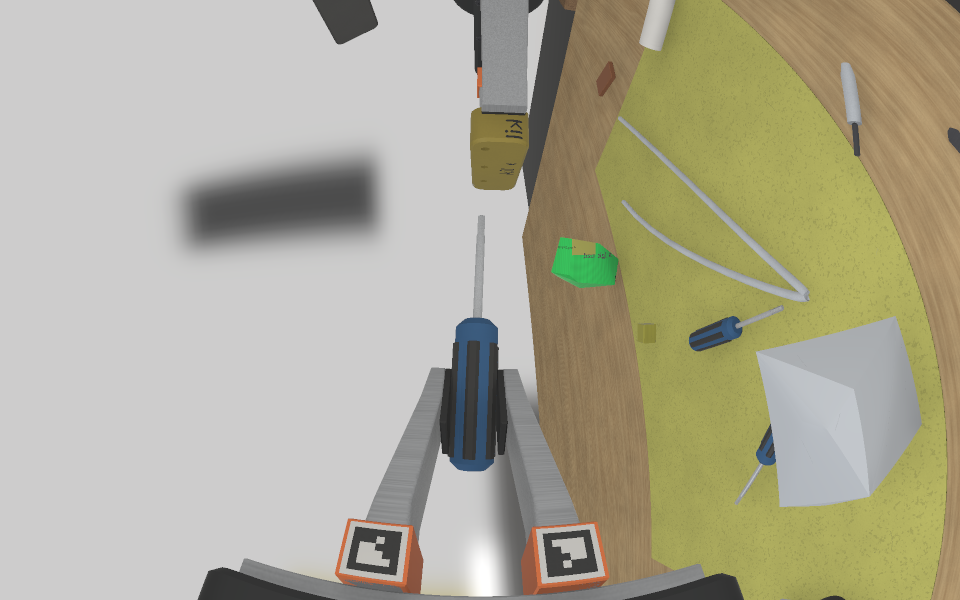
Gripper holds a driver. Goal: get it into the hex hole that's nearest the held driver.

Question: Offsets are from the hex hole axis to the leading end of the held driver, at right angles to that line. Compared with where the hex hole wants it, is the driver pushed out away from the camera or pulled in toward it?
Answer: Pulled in
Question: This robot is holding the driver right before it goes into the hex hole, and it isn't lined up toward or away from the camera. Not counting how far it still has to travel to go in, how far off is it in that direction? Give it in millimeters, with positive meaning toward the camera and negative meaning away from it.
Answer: +6 mm
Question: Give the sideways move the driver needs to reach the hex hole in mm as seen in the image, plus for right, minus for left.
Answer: +1 mm
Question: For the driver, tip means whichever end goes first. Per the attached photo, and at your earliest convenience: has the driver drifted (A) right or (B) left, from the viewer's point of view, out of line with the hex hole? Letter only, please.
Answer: B
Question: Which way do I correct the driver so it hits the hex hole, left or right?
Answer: right
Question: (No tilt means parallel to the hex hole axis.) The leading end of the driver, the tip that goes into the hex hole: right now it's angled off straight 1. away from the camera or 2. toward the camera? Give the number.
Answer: 1
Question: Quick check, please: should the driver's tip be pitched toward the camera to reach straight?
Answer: Yes
